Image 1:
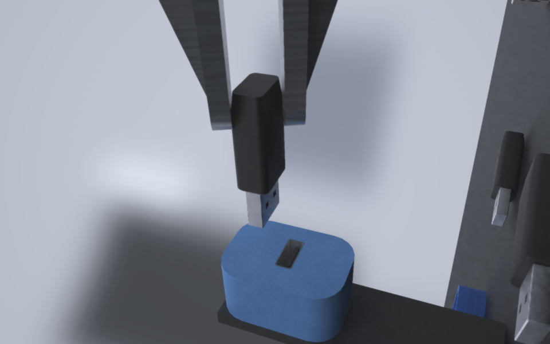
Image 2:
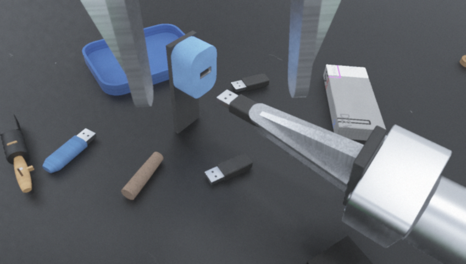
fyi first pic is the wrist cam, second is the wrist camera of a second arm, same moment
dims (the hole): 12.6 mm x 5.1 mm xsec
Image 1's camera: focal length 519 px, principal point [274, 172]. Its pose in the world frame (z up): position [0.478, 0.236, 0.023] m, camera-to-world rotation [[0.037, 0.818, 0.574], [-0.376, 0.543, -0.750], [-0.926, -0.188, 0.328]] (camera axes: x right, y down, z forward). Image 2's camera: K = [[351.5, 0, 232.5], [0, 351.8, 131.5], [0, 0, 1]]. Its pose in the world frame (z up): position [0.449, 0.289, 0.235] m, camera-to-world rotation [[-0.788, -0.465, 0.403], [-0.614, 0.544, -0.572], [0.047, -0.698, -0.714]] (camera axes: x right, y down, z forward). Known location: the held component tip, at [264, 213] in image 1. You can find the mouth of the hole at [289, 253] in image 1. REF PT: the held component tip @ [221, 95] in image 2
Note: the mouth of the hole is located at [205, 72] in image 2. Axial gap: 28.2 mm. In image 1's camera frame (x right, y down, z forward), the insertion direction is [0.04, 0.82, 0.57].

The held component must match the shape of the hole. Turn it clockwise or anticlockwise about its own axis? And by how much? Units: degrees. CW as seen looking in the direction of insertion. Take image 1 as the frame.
0 degrees

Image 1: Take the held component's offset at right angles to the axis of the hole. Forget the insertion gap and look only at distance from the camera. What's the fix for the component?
Move it away from the camera.

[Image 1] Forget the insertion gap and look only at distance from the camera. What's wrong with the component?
Too close to the camera.

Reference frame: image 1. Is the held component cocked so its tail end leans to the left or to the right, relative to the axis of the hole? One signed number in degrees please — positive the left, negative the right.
0

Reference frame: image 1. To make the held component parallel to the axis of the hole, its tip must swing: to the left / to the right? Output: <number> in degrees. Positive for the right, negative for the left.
0

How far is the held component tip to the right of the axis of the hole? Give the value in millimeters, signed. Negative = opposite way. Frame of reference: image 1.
-7.2

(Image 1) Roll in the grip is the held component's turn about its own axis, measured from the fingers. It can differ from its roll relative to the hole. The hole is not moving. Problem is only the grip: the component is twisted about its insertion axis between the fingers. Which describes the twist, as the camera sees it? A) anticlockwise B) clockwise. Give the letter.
B

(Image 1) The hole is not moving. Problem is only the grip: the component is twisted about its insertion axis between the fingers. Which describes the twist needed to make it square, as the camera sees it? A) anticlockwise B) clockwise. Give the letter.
A

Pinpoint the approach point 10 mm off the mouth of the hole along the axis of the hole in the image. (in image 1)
[289, 230]

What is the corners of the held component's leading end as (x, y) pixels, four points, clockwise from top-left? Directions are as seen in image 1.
[265, 199], [279, 202], [263, 229], [247, 225]

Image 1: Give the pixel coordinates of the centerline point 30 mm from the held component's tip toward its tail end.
[258, 119]

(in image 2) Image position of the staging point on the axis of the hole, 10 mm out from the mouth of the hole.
[215, 77]

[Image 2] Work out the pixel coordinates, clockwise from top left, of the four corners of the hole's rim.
[200, 73], [210, 66], [210, 71], [200, 78]

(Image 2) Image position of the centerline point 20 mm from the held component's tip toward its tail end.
[243, 107]

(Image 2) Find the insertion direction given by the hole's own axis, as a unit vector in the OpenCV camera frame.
[-0.79, -0.47, 0.40]

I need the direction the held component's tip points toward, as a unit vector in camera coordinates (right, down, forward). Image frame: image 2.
[-0.79, -0.46, 0.40]

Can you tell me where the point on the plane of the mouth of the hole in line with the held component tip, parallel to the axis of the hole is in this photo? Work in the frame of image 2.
[192, 79]

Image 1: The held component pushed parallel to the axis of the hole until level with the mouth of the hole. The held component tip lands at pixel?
[268, 284]

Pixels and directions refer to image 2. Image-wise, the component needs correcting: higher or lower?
Higher
